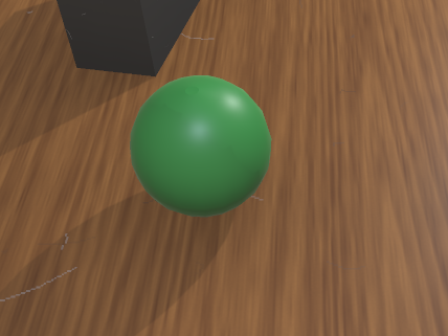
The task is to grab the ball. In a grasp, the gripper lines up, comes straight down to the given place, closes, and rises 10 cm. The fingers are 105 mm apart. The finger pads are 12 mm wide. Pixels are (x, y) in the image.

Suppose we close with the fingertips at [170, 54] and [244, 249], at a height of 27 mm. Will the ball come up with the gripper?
Yes
